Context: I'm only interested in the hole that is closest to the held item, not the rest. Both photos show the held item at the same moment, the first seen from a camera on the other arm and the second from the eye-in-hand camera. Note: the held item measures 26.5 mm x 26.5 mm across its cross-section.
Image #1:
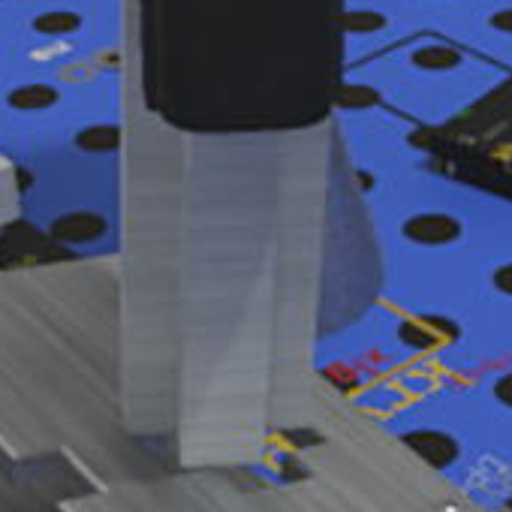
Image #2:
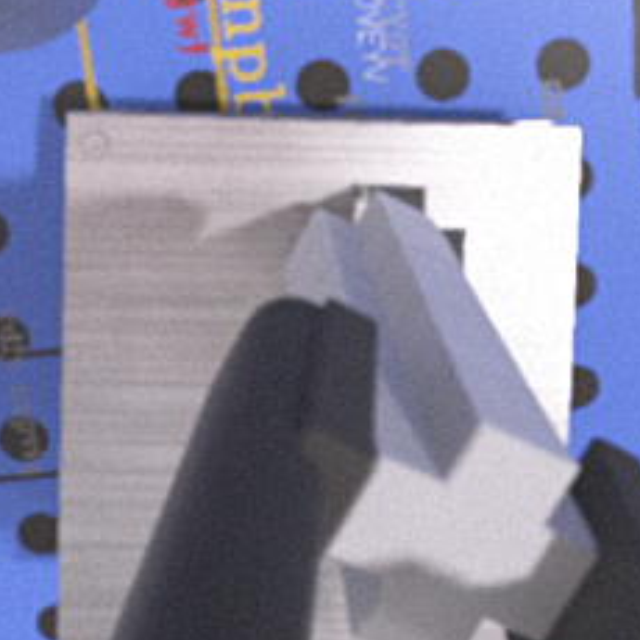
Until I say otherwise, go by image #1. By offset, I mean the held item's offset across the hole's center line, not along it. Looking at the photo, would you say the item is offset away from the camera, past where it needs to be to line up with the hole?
Yes

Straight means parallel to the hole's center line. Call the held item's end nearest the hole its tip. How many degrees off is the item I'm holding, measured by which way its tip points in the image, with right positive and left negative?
5.2°

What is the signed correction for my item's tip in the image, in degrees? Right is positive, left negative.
-5.2°

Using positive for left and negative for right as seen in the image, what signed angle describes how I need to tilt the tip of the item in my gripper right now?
5.2°

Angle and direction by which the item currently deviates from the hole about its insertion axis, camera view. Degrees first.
26.8° clockwise

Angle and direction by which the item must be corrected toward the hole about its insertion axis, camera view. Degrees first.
26.8° counterclockwise

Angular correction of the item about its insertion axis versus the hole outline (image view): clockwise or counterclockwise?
counterclockwise

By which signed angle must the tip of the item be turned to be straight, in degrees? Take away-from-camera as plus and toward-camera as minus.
-11.3°

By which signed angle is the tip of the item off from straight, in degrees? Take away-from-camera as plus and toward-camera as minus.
+11.3°

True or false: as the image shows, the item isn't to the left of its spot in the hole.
False

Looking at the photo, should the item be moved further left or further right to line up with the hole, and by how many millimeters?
Further right, 2.6 mm
